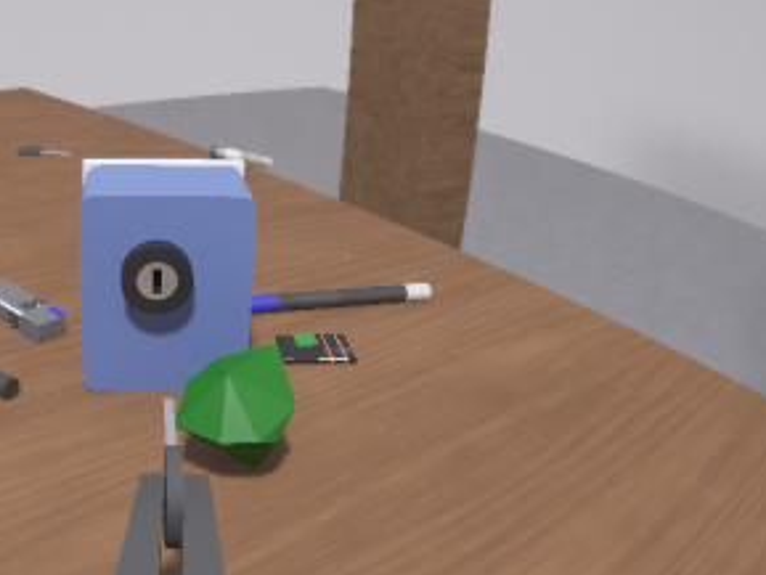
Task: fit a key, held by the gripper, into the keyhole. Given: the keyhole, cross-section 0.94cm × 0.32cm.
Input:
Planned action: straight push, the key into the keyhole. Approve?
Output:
Yes. It's lined up and straight, so guide it straight in.

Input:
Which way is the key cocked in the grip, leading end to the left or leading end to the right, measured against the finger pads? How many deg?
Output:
left, 4°
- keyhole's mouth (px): (157, 281)
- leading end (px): (167, 406)
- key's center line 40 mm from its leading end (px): (173, 502)
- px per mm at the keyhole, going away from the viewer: 2.6
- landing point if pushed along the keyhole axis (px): (158, 280)
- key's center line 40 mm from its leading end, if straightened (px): (174, 502)
